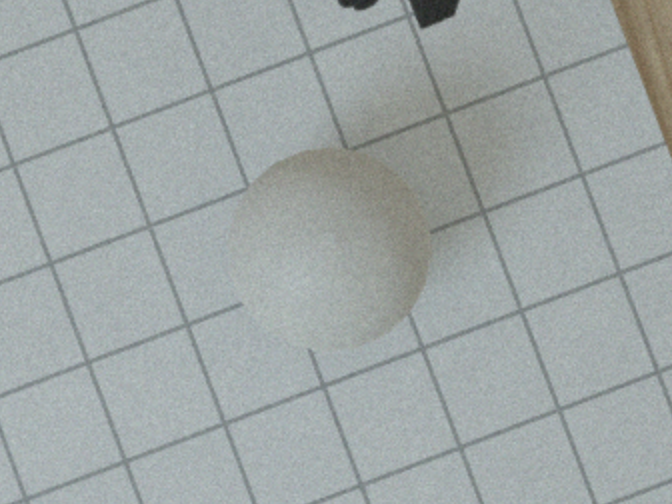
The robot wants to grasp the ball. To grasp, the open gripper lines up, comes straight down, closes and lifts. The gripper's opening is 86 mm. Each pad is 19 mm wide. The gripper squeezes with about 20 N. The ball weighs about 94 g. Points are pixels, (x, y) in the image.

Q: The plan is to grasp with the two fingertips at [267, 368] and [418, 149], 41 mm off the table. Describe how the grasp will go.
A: It's held firmly, and lifts cleanly.
